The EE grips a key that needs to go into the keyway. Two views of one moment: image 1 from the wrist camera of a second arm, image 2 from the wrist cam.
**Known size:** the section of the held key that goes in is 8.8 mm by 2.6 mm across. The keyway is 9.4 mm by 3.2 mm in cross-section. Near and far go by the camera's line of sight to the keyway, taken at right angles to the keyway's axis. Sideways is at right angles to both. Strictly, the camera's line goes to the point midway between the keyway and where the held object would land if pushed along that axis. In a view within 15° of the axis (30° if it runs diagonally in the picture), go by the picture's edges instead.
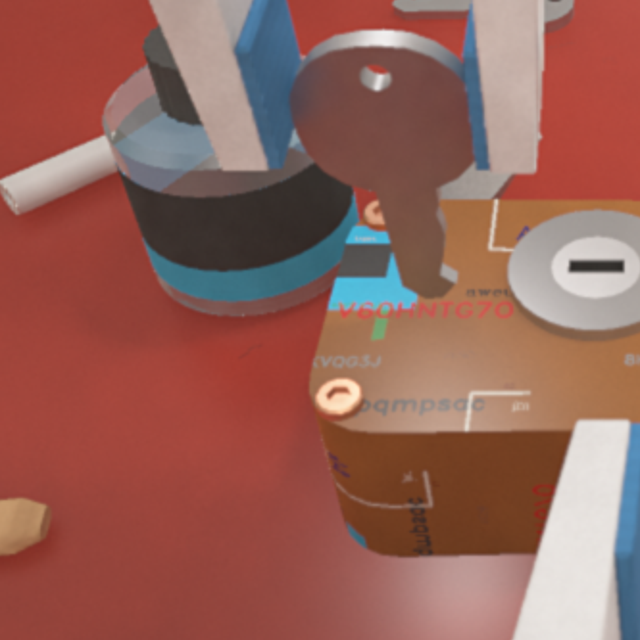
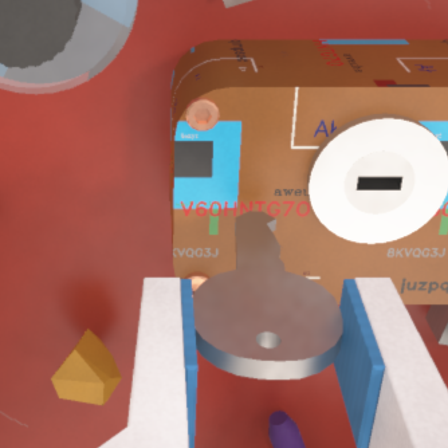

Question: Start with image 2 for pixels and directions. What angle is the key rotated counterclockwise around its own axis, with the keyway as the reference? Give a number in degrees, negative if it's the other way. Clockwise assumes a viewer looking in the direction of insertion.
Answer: 0

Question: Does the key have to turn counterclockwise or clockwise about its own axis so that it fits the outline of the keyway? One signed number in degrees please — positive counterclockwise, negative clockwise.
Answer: 0

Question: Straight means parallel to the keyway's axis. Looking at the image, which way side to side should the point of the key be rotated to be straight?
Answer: Left
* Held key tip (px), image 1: [434, 292]
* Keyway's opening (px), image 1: [596, 266]
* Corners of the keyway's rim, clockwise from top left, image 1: [568, 260], [624, 260], [624, 273], [568, 273]
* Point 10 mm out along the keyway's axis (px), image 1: [595, 221]
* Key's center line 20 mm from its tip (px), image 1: [410, 197]
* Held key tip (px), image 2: [255, 216]
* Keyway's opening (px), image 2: [379, 183]
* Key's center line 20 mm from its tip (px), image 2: [260, 269]
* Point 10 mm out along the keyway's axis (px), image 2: [393, 206]
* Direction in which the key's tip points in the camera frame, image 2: [0.08, -0.42, 0.90]
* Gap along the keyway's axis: 1 mm
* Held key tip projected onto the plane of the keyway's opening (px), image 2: [255, 213]
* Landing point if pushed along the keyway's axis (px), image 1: [435, 297]

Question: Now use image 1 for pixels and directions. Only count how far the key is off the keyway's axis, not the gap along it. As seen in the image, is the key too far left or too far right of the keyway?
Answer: Too far left
